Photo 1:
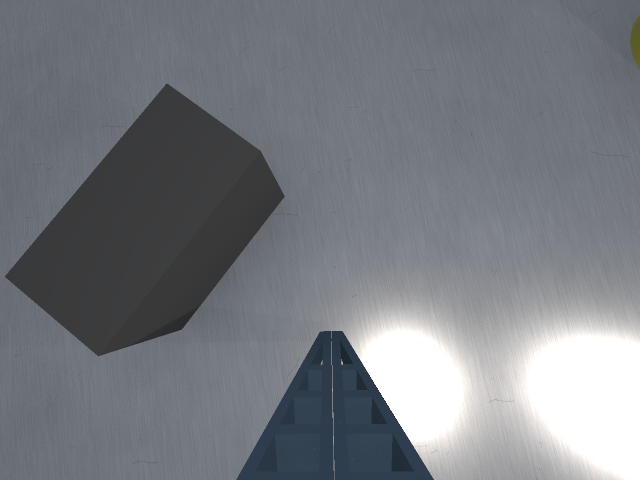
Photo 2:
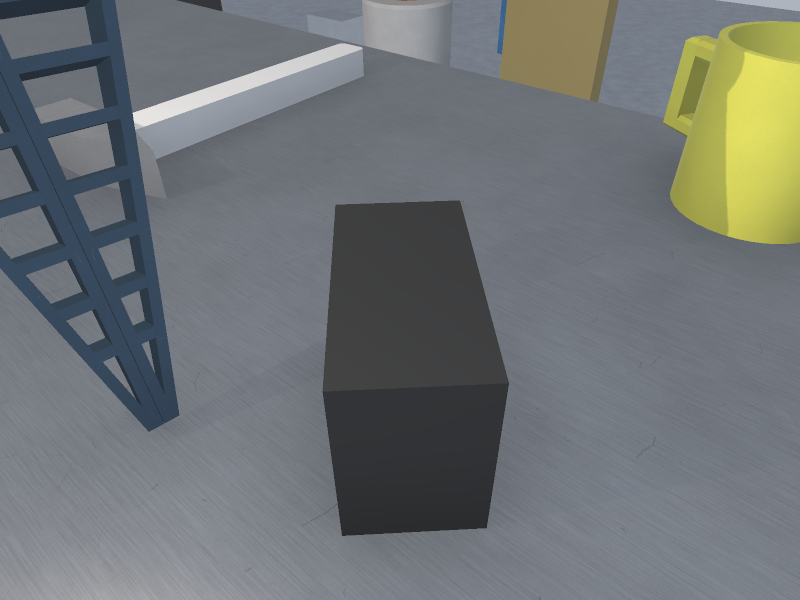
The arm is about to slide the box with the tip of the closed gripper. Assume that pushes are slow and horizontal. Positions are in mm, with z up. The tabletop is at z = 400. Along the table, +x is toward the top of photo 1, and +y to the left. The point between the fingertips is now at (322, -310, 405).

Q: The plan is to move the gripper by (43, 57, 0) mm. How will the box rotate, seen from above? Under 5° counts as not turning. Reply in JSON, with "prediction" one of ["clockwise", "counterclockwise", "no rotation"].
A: {"prediction": "no rotation"}

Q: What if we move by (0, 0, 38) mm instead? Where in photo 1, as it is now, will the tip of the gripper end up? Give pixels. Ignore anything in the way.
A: (331, 357)
